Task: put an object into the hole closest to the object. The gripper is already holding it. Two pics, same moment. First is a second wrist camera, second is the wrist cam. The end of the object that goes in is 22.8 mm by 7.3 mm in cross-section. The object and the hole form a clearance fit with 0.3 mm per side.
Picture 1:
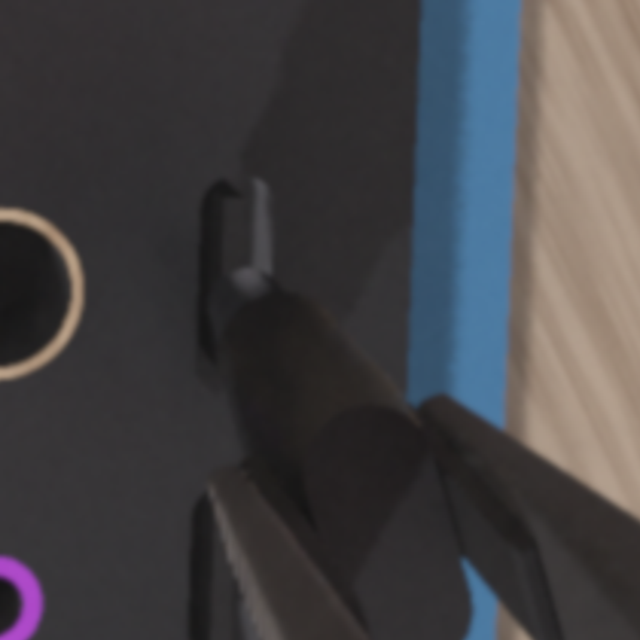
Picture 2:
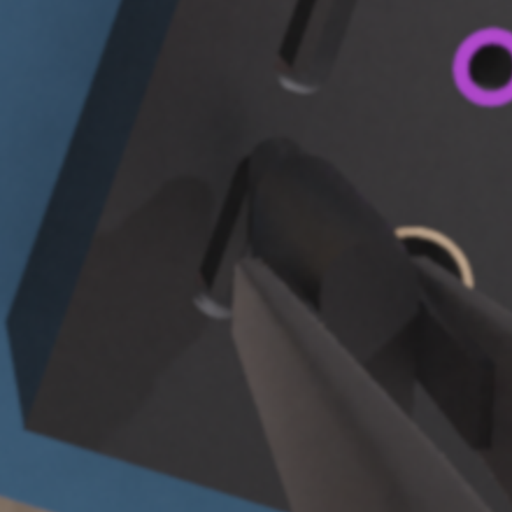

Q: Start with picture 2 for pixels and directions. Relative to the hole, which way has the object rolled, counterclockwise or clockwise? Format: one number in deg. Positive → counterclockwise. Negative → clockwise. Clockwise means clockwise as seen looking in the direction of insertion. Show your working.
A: Across its leading end, its midline runs from (246, 224) to (301, 224)
Matched to the hole, that would run from (247, 215) to (299, 232)
So it's rolled about 18° counterclockwise
So: 18

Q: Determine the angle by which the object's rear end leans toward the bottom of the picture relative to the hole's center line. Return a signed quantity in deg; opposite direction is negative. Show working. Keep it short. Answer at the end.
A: Leading end at (273, 224)
30 mm back along its center line: (360, 339)
If it were straight, that would be at (351, 335)
The difference has a component of 3.7 px toward the bottom of the picture
At about 9.22 px/mm, that's 3.7 / 9.22 = 0.4 mm
Its rear end leans asin(0.4 / 30) = 1° that way, so its leading end points toward the top of the picture
So: 1

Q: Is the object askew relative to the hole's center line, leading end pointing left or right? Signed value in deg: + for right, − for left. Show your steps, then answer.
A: Leading end at (273, 224)
30 mm back along its center line: (360, 339)
If it were straight, that would be at (351, 335)
The difference has a component of 8.8 px right
At about 9.26 px/mm, that's 8.8 / 9.26 = 1.0 mm
Its rear end leans asin(1.0 / 30) = 2° that way, so its leading end points left
So: -2

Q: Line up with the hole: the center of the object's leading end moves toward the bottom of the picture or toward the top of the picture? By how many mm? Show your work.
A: Leading end at (273, 224), hole at (241, 235)
Gap along the axis ≈ 9.6 mm
Pushed straight in, it lands at (254, 195)
Its miss has a component of 39.0 px toward the top of the picture
Scale that way ≈ 7.3 px/mm
Offset = 39.0 / 7.3 = 5.3 mm
So: Down, 5.3 mm
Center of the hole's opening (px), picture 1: (234, 287)
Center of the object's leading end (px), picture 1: (266, 379)
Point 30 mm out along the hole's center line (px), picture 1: (345, 411)
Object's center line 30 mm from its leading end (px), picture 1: (379, 528)
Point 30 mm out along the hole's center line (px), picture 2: (308, 342)
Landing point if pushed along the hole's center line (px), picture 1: (234, 341)
